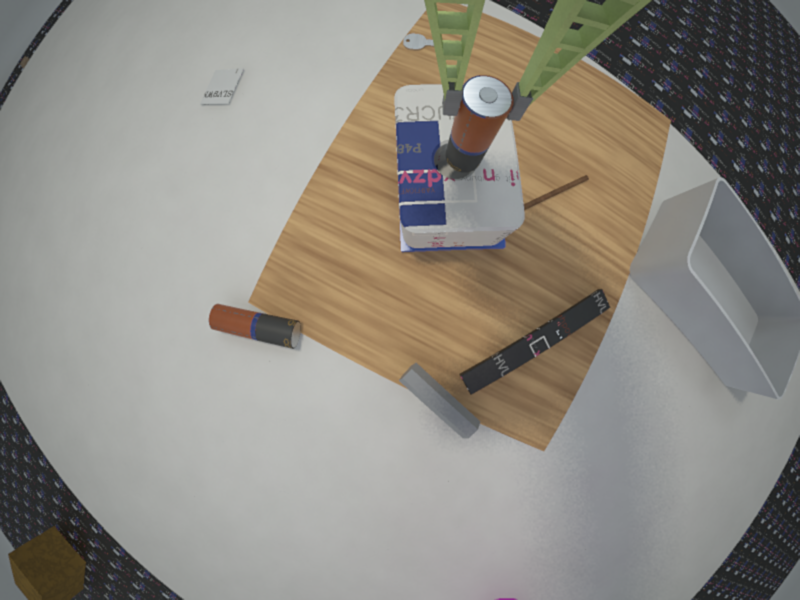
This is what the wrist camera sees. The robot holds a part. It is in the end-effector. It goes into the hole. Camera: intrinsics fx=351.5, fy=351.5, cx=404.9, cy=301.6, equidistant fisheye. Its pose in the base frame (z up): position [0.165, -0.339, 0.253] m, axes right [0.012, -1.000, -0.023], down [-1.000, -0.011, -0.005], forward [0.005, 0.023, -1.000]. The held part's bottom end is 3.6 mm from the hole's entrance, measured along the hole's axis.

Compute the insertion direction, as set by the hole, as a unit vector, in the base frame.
[0.00, 0.00, -1.00]
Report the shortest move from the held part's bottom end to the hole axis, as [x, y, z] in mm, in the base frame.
[-0.9, 4.8, 0.0]
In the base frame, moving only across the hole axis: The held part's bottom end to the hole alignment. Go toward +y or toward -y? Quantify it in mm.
+y, 4.8 mm
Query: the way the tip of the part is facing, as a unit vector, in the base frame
[0.06, 0.01, -1.00]
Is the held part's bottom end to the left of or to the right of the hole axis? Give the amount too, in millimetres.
right, 4.3 mm
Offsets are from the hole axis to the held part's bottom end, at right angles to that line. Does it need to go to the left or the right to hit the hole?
left
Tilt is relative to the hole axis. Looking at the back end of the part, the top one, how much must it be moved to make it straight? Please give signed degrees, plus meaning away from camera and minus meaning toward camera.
+3°
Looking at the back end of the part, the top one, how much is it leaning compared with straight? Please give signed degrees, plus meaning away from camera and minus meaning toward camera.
-3°
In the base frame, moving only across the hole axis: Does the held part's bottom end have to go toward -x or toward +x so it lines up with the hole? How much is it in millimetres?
-x, 0.9 mm
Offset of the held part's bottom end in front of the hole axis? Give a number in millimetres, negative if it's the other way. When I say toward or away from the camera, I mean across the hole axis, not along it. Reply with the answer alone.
-2.2
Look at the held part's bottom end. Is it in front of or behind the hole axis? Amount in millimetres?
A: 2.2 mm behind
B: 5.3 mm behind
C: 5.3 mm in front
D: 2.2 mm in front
A
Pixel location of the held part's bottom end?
[463, 155]
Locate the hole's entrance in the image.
[454, 159]
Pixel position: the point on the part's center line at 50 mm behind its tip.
[479, 117]
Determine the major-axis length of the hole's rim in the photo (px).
41 px
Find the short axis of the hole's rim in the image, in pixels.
36 px
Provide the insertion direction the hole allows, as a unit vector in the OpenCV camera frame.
[0.02, 0.01, 1.00]
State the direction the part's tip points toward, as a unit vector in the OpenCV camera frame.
[0.02, -0.05, 1.00]
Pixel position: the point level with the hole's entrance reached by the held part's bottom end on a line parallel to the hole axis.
[462, 158]
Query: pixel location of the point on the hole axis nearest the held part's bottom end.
[455, 156]
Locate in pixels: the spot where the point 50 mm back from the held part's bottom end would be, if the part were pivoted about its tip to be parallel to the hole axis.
[478, 112]
